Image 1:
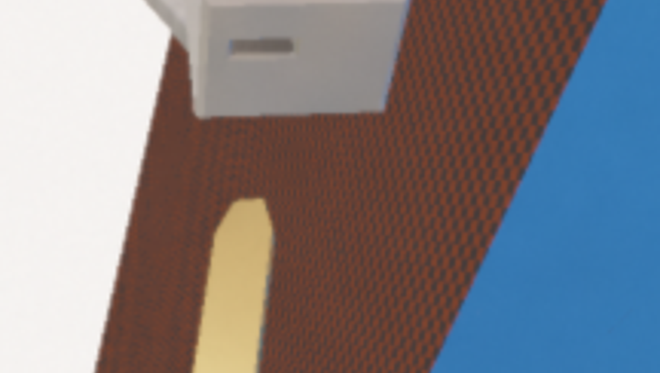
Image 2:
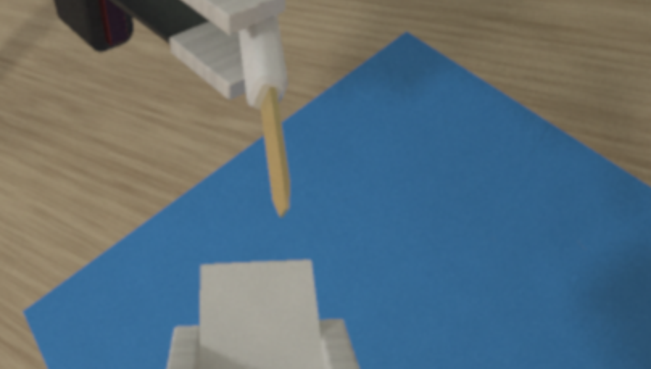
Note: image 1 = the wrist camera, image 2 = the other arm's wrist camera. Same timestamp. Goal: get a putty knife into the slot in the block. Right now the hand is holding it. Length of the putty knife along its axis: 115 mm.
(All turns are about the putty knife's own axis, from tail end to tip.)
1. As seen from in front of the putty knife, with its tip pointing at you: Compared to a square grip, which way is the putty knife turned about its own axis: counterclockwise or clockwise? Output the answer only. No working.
Clockwise
